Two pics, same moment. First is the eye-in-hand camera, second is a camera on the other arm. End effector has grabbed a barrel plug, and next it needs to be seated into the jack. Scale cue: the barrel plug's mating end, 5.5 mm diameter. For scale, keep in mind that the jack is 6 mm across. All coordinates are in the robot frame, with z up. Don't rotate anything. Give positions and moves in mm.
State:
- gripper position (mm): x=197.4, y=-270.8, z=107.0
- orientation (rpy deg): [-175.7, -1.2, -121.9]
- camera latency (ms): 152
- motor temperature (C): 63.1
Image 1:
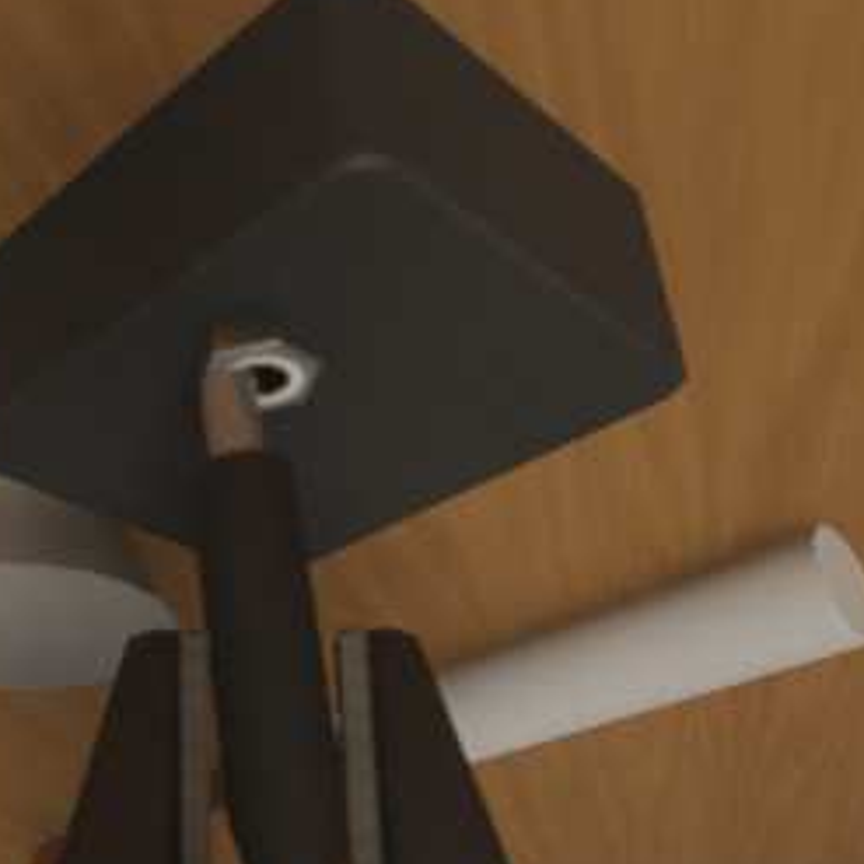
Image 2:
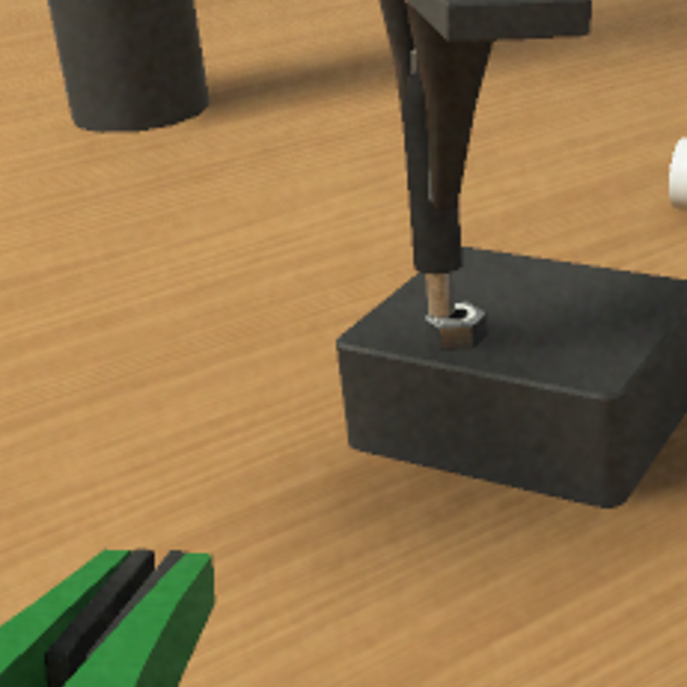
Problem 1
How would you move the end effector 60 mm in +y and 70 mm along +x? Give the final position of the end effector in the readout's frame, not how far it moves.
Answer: x=267.4, y=-210.8, z=107.0

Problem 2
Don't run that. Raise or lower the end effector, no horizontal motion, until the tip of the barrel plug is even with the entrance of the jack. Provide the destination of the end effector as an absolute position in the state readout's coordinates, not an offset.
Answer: x=197.4, y=-270.8, z=105.0
